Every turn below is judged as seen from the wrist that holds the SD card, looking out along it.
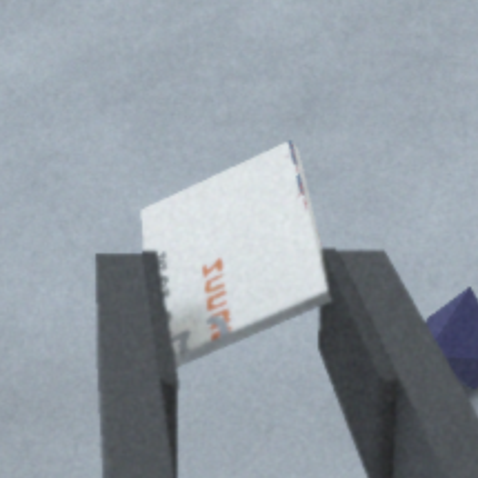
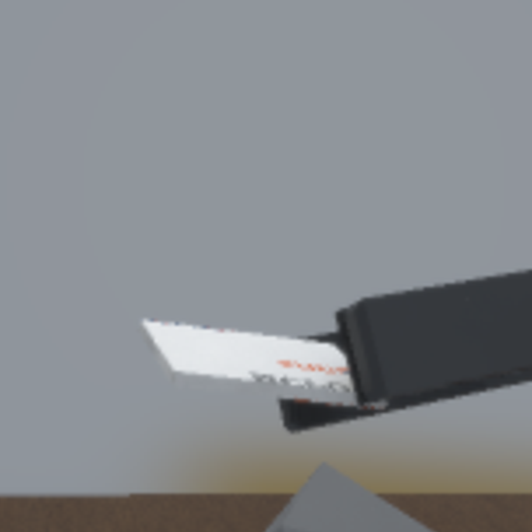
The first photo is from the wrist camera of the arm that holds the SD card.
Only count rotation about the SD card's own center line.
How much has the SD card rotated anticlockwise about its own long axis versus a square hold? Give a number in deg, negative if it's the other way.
30

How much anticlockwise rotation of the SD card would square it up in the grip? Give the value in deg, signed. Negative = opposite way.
-30

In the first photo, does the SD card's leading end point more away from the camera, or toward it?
Away
